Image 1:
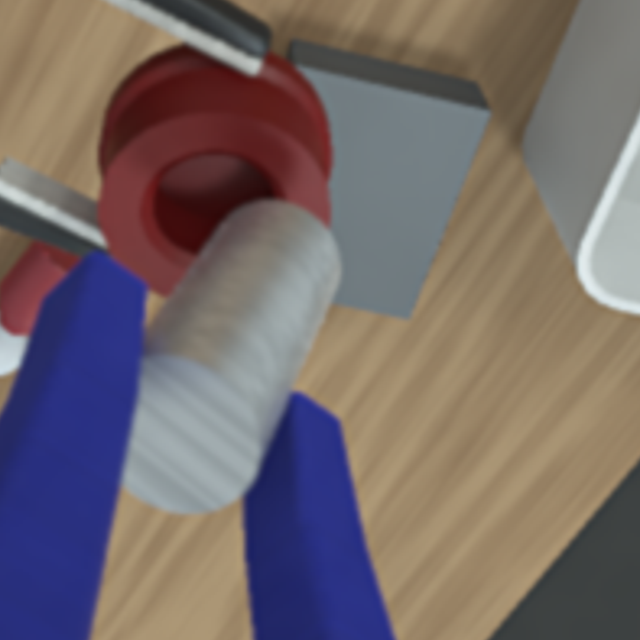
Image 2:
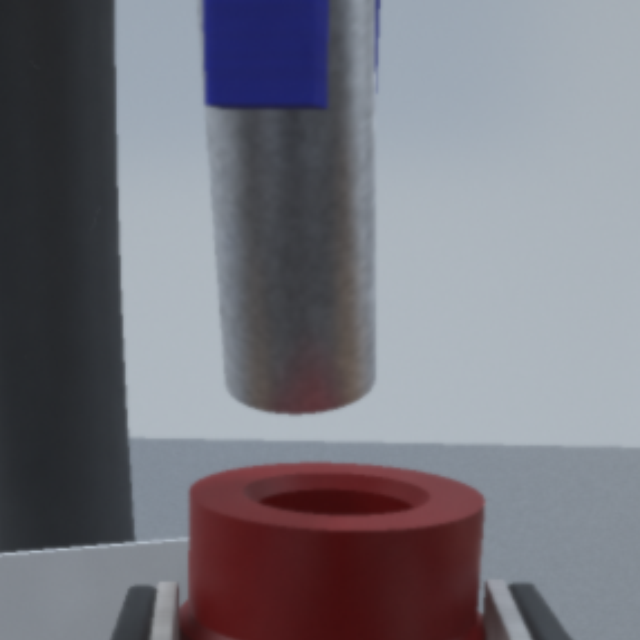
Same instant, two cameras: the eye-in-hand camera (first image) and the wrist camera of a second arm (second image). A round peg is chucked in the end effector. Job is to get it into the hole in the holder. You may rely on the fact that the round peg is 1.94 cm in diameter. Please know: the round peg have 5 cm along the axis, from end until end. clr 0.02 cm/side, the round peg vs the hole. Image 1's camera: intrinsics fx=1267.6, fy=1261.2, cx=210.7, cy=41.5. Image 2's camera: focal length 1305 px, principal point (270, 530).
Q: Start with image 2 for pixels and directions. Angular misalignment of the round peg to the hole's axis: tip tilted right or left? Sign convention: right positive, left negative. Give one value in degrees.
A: 3

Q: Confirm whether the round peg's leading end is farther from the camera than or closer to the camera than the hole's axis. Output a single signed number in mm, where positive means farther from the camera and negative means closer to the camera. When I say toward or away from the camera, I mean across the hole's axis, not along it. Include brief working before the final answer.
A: Image 2: tip at (300, 377), hole at (336, 492)
Image 1: tip at (275, 262), hole at (214, 214)
Let g be the gap along the axis, d the offset away from image 2's camera, and s the offset to the right in image 2
s ≈ -5.0 mm
In image 2 it looks 14.5 mm out along the axis: 0.97 g + 0.23 d = 14.5
In image 1 it looks 9.2 mm across the axis (right is positive): 0.87 d - 0.49 s = 9.2
Solving: g = 13.1 mm, d = 7.8 mm
Answer: 7.8

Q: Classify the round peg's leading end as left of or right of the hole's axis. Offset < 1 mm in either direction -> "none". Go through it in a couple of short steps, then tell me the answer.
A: Tip at (300, 377), hole at (336, 492)
Gap along the axis ≈ 13.2 mm
Pushed straight in, it lands at (297, 478)
Its miss has a component of 39.3 px left
Scale that way ≈ 7.83 px/mm
Offset = 39.3 / 7.83 = 5.0 mm
Answer: left

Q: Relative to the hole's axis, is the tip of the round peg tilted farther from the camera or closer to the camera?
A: farther
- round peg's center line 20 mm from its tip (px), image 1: (242, 320)
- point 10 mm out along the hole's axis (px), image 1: (213, 251)
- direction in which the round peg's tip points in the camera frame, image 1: [0.27, -0.22, 0.94]
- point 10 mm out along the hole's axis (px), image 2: (339, 413)
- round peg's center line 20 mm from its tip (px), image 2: (294, 228)
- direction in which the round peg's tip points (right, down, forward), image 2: [0.05, 0.83, 0.56]
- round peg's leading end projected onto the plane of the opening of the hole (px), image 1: (272, 212)
